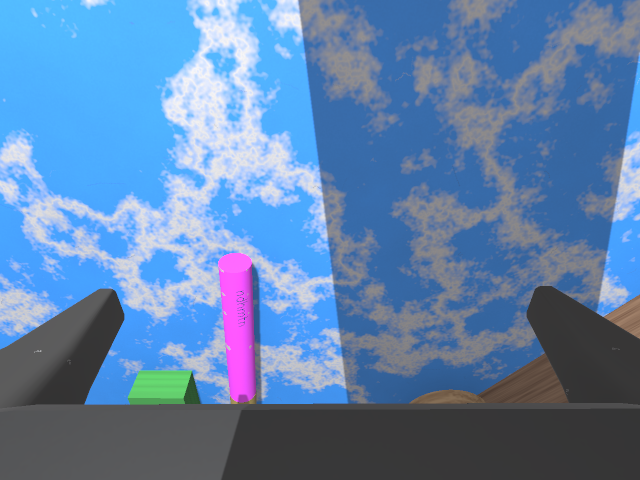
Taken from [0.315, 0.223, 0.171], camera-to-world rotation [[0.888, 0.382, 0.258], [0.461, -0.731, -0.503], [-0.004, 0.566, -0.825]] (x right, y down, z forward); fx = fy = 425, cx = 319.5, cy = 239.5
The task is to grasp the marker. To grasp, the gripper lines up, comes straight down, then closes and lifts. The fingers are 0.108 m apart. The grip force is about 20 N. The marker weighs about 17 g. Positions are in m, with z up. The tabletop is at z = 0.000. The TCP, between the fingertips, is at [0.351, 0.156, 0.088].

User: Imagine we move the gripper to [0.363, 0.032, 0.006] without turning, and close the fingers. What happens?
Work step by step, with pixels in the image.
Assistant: Open fingertips: [149, 351] and [336, 350]
Their height above the table: 0.006 m
Way in: clear.
The fingers overlap it by 0.011 m from their tips.
Width at the pads: 0.016 m
Once gripped, the pads press on it head-on.
Weight: about 17 g
Center of mass: [241, 359], 0.004 m horizontally from the middle of where it's gripped
The pads can hold that.
Answer: It's held firmly, and lifts cleanly.

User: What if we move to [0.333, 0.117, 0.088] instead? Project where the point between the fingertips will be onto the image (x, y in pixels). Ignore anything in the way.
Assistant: [210, 366]

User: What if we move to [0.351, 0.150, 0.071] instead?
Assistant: [315, 273]

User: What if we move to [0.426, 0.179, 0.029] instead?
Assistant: [517, 225]

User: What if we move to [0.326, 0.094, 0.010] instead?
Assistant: [215, 255]
